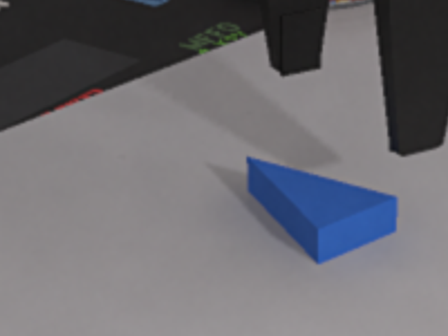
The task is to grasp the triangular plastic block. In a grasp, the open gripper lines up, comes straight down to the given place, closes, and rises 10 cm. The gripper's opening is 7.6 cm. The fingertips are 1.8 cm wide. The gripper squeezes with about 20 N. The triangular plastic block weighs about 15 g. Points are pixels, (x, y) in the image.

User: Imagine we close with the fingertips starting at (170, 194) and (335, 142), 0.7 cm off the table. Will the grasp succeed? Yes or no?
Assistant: Yes
